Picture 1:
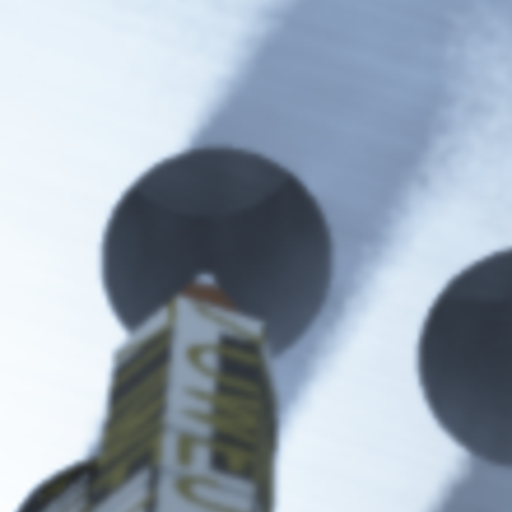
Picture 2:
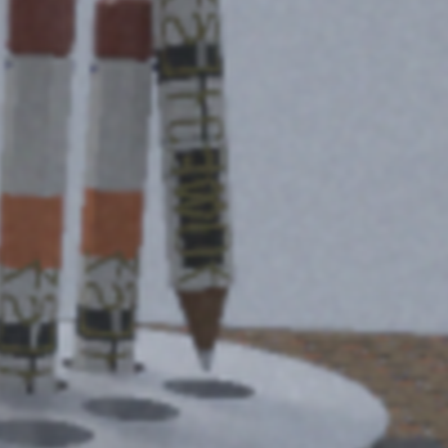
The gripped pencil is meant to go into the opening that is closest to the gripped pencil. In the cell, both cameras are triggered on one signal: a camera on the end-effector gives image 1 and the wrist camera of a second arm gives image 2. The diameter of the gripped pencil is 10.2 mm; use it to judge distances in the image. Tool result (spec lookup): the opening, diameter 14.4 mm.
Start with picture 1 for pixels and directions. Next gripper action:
Swing the gripped pencil's tail end 3 degrees right and 9 degrees toward the top of the picture, pivoting on its leading end. Then guide it straight in.
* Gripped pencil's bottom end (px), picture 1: (204, 283)
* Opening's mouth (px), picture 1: (216, 260)
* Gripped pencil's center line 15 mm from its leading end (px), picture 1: (195, 387)
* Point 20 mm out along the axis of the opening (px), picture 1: (222, 350)
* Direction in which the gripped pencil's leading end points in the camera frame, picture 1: [0.01, -0.34, 0.94]
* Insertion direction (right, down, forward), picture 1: [-0.04, -0.19, 0.98]
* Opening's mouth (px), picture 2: (208, 388)
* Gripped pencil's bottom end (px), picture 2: (206, 371)
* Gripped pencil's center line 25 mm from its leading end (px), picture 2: (197, 210)
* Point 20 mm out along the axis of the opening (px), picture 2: (219, 260)
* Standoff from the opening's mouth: 2 mm
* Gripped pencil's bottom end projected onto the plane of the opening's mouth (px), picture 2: (205, 386)
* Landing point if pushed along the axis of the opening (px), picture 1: (203, 272)
